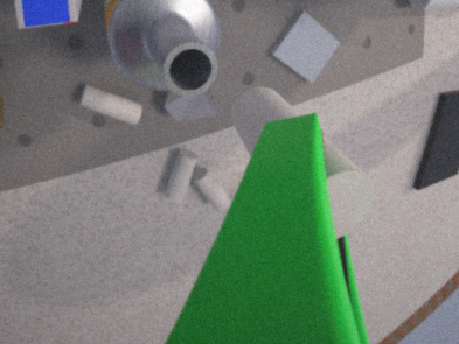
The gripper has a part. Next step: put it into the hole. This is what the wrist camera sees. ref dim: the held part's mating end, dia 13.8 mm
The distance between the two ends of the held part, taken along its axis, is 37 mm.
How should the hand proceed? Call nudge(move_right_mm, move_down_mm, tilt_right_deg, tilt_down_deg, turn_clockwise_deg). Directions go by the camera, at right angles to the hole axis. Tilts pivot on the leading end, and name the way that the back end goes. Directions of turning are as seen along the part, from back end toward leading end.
nudge(-6.3, 1.6, 5, 1, 0)
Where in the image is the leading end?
[257, 112]
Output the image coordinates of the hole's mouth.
[190, 70]
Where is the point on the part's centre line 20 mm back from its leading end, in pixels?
[292, 156]
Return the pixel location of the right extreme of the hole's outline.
[211, 66]
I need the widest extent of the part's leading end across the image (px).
55
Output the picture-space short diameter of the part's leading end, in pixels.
47
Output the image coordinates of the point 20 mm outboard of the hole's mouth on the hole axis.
[209, 94]
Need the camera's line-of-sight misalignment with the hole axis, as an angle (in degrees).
24
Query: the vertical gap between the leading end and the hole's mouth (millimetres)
38.4
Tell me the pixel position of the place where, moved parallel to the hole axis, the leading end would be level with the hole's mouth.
[208, 62]
